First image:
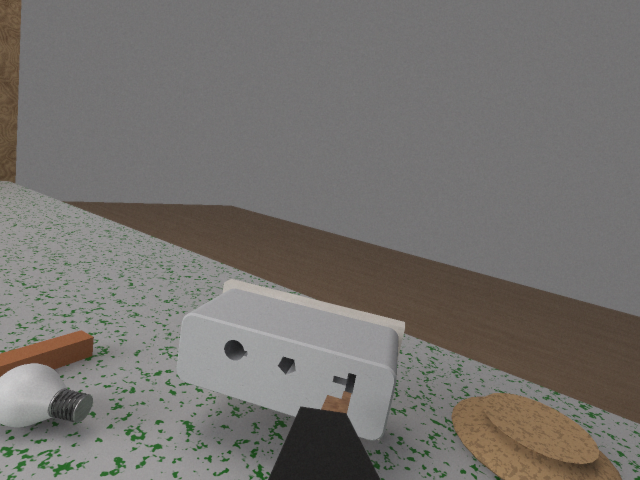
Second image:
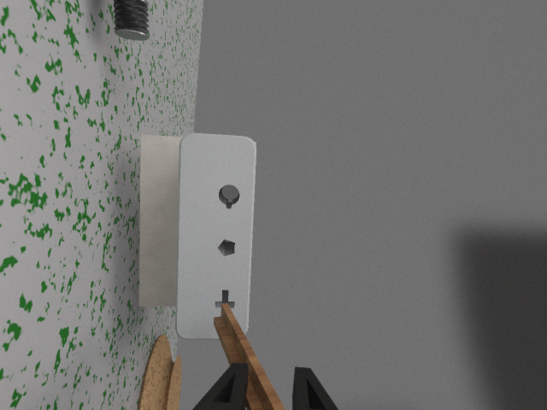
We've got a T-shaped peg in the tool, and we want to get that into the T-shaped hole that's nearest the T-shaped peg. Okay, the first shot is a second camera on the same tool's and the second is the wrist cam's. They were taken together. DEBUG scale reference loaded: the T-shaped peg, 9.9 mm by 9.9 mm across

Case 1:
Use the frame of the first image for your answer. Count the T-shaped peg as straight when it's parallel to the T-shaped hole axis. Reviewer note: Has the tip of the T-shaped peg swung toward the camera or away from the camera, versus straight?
The tip has swung 15° away from the camera.
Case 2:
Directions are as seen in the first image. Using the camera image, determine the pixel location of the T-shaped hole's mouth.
[343, 381]
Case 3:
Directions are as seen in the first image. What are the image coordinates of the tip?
[337, 401]
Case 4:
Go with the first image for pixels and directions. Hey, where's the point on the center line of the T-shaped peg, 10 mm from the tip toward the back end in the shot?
[335, 408]
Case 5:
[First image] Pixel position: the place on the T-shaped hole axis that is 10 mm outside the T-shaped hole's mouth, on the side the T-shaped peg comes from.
[340, 392]
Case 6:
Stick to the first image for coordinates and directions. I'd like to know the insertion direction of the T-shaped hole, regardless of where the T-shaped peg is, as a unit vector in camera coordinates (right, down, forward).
[0.22, -0.14, 0.97]
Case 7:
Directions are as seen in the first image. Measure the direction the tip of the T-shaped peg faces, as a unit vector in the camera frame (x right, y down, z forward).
[0.15, 0.11, 0.98]
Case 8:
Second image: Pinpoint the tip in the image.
[223, 312]
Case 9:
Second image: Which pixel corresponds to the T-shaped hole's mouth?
[225, 299]
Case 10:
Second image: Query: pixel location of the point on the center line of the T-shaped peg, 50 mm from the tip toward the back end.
[254, 376]
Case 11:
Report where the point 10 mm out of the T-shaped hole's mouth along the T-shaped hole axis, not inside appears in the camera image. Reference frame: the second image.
[224, 306]
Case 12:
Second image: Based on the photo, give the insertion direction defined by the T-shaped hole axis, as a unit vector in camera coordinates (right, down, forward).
[-0.11, -0.10, 0.99]
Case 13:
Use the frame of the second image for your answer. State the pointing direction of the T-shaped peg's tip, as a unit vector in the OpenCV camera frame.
[-0.36, -0.13, 0.92]
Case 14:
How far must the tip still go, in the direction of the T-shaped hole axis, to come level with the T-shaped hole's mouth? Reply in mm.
17 mm
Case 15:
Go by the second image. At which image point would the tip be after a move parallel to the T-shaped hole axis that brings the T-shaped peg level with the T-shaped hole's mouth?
[225, 299]
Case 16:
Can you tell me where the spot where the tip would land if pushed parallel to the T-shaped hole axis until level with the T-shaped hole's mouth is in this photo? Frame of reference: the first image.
[344, 381]
